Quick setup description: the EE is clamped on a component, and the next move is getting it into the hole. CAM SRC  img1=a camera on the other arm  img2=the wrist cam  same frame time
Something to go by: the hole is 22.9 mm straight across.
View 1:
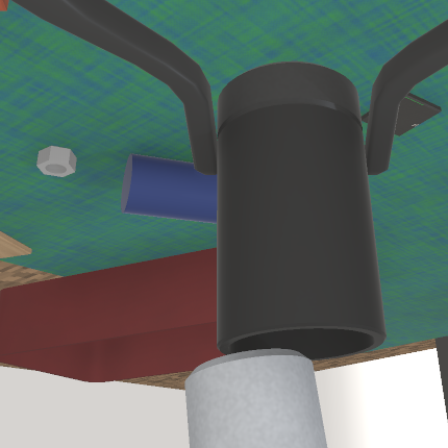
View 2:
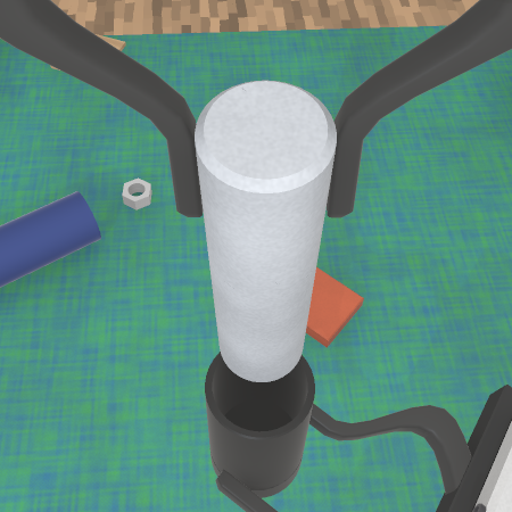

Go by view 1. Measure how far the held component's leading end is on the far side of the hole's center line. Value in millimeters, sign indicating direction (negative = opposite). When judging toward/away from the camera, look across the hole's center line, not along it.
5.5
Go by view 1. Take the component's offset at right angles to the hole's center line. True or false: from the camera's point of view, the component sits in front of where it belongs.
False
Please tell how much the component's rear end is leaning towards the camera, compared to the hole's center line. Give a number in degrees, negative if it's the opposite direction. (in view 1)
3
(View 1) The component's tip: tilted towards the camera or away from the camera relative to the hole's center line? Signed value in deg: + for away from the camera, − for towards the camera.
3
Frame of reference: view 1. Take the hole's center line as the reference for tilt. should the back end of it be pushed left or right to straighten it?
left
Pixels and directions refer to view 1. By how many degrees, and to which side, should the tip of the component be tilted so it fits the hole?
6° to the right
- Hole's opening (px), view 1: (301, 346)
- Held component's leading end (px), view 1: (248, 365)
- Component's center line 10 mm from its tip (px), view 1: (256, 430)
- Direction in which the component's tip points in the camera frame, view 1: [-0.16, -0.85, 0.49]
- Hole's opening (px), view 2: (260, 384)
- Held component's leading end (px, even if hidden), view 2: (261, 343)
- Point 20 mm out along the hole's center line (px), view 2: (262, 345)
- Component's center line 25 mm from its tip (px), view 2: (262, 301)
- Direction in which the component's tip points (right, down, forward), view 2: [0.00, 0.53, 0.85]
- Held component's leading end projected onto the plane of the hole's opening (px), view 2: (261, 346)
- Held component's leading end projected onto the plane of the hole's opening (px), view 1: (248, 355)
